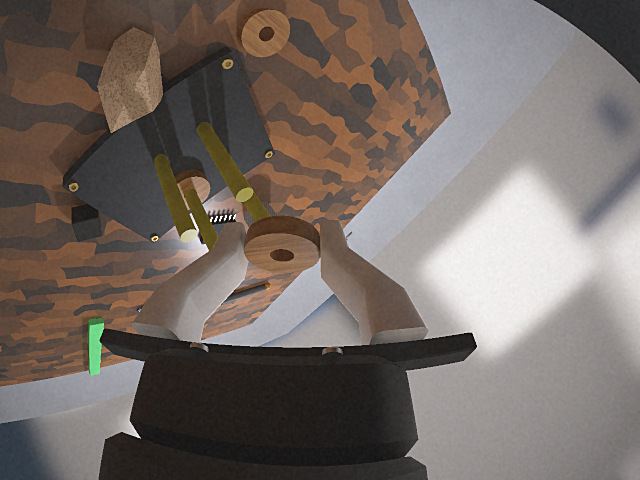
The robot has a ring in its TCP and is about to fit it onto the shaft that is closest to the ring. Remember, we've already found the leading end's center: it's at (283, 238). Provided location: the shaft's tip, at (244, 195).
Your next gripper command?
Tilt the ring's tail end 31 degrees to the right and 15 degrees further from the camera, pivoting on its leading end. Move the ring 3.6 mm to the left. Then push it straight on.
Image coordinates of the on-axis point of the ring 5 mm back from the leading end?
(282, 248)
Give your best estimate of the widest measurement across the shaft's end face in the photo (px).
19
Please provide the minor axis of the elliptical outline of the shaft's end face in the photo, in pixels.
12
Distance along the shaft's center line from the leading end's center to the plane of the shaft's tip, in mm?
30.2 mm
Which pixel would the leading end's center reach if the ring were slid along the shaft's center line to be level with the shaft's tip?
(250, 190)
